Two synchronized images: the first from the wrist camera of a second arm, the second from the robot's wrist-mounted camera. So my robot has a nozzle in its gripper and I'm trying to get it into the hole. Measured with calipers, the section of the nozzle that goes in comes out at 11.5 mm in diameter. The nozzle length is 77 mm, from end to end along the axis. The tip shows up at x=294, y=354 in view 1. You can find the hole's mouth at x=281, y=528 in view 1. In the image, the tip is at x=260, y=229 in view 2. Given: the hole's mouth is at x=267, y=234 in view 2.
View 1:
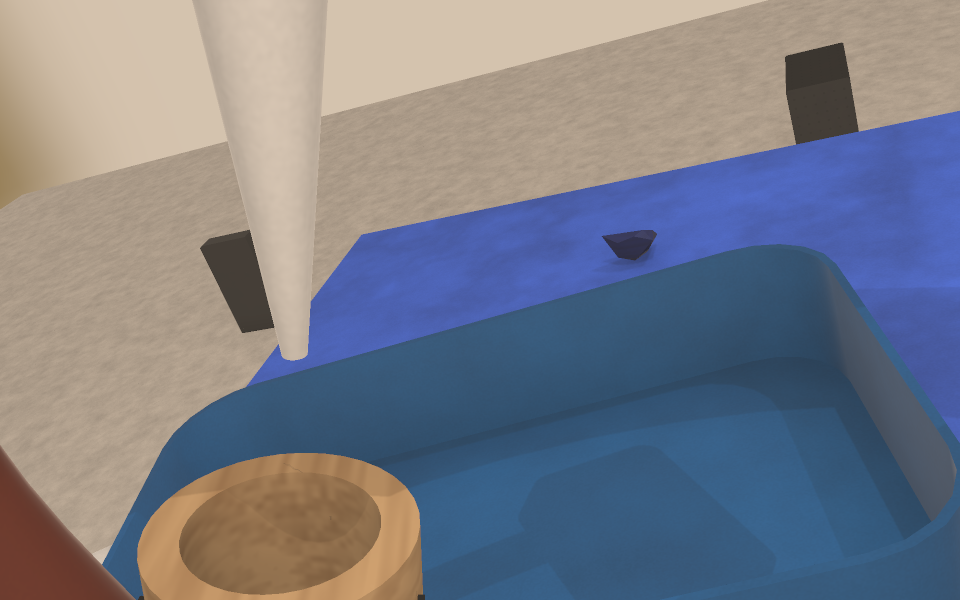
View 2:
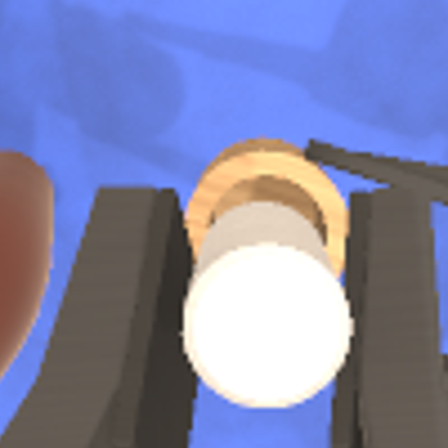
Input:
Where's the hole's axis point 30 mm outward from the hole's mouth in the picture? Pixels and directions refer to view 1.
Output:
x=249, y=230
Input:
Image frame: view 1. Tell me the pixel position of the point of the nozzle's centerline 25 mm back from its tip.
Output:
x=268, y=75
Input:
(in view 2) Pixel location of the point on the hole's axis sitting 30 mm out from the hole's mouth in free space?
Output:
x=269, y=261
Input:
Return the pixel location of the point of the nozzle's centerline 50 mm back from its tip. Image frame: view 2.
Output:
x=264, y=283
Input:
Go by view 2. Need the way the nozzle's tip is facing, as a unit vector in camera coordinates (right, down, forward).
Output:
[-0.14, -0.21, 0.97]
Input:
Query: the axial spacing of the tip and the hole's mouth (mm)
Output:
17.4 mm
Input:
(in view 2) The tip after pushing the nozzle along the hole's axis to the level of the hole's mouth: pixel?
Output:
x=259, y=216
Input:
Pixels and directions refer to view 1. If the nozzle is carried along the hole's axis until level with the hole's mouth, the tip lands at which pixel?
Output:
x=310, y=514
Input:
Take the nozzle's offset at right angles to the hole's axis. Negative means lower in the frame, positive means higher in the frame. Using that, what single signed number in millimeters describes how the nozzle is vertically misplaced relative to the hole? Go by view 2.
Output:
+2.9 mm
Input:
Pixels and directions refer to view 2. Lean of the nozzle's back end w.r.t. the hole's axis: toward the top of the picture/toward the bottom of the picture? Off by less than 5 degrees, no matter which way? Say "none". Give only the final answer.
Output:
none
